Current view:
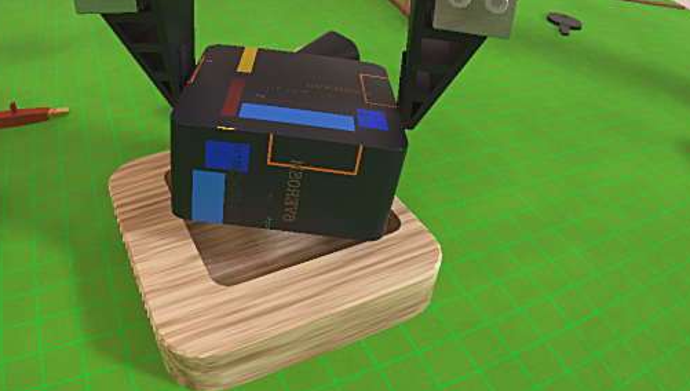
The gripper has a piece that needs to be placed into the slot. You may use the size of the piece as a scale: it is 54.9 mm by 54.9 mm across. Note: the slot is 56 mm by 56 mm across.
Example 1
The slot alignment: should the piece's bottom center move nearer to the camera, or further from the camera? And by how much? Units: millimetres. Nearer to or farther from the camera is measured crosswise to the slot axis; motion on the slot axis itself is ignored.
Nearer, 2.0 mm
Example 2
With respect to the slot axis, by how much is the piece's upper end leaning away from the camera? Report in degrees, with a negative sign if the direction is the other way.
3
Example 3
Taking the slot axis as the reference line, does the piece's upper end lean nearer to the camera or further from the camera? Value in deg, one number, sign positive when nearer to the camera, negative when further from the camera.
-3
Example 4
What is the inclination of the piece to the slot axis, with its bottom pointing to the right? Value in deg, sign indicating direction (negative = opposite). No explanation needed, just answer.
-7
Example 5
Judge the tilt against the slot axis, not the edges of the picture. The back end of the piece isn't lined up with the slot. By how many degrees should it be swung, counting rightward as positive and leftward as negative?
-7°
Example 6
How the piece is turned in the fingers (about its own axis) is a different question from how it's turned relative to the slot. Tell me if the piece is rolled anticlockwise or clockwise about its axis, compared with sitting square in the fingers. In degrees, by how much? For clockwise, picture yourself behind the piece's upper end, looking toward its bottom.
Anticlockwise, 8°
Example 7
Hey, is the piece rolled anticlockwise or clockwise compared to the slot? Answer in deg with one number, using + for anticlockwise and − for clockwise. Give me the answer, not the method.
-27
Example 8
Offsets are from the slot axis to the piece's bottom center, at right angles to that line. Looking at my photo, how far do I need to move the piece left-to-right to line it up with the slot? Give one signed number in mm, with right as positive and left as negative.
-2.2 mm
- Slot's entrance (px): (275, 196)
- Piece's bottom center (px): (282, 171)
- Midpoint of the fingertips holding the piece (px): (291, 108)
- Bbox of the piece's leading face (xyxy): [167, 118, 385, 243]
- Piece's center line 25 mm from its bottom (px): (293, 92)
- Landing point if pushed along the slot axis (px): (283, 192)
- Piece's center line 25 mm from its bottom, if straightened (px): (281, 94)
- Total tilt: 8°
